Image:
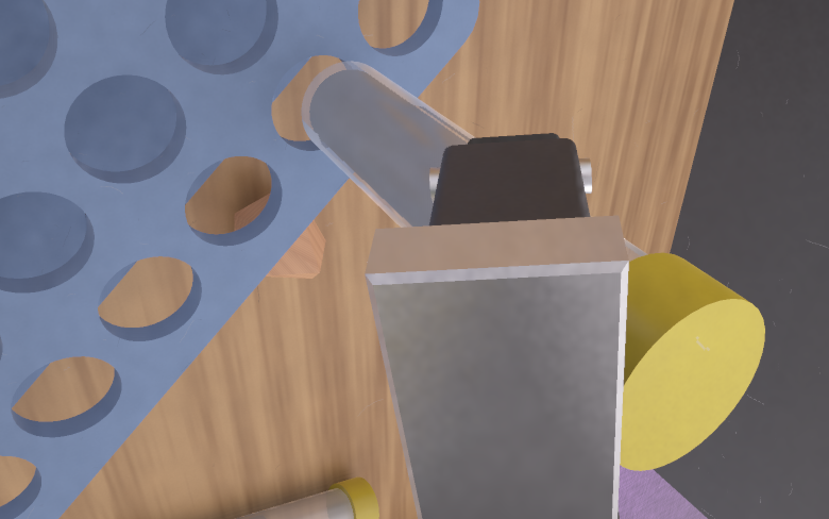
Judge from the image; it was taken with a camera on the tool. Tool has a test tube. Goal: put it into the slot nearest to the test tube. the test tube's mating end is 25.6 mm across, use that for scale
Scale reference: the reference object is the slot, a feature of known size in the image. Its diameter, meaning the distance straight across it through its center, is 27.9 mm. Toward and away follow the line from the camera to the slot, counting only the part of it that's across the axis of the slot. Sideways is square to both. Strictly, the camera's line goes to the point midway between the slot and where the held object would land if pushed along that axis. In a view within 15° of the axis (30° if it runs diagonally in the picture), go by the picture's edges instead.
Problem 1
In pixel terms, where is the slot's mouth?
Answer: [318, 104]
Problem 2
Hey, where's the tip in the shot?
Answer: [345, 107]
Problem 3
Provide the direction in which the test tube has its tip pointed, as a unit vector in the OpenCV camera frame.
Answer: [-0.52, -0.48, 0.70]
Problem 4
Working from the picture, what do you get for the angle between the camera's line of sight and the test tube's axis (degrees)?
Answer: 29°
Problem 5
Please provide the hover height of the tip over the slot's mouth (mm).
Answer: 11.7 mm
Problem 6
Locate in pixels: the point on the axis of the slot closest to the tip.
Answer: [338, 120]
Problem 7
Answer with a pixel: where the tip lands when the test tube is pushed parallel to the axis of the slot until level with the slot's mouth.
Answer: [325, 92]
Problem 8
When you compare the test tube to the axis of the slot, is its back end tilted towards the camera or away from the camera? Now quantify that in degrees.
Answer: Towards, 7°
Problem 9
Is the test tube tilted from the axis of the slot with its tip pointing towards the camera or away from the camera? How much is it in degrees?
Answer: Away, 7°
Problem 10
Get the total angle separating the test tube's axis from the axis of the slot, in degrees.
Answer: 7°
